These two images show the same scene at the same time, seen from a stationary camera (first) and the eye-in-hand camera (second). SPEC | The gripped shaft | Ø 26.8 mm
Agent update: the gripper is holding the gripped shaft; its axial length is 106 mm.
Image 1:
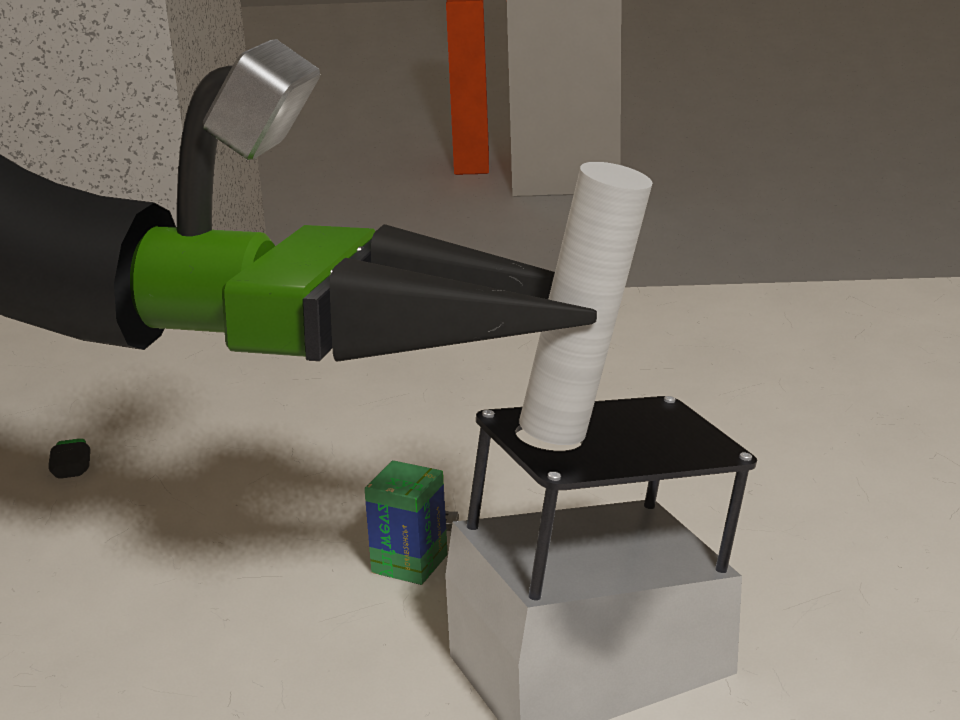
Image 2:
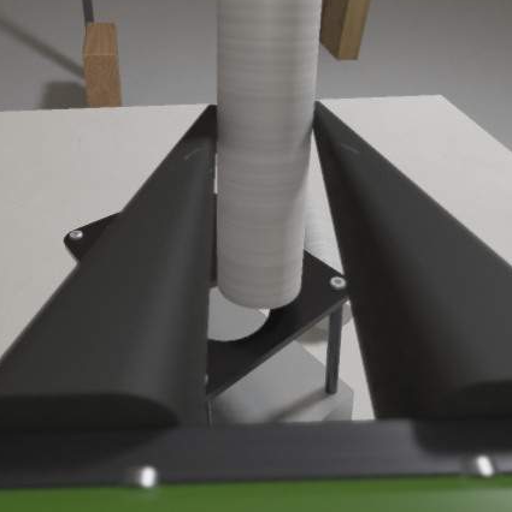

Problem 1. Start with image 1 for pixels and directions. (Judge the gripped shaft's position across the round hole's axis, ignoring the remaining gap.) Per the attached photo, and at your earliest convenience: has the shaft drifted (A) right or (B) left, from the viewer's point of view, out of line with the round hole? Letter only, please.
A
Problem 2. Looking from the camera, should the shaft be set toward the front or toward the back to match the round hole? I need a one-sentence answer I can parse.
It should be set toward the back.
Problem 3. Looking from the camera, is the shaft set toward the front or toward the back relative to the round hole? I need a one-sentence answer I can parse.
It is set toward the front.
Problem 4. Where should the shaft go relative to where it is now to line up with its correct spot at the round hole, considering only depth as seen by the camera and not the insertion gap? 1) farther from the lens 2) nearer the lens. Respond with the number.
1
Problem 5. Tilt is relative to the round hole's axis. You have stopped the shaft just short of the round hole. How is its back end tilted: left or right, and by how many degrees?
Right, 5°
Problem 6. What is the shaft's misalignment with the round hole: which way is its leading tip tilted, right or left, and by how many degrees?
Left, 5 degrees
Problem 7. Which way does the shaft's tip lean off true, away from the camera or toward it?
Away
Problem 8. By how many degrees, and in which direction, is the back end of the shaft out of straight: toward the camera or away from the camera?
4°, toward the camera
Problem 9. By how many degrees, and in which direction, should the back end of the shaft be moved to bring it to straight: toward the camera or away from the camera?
4°, away from the camera
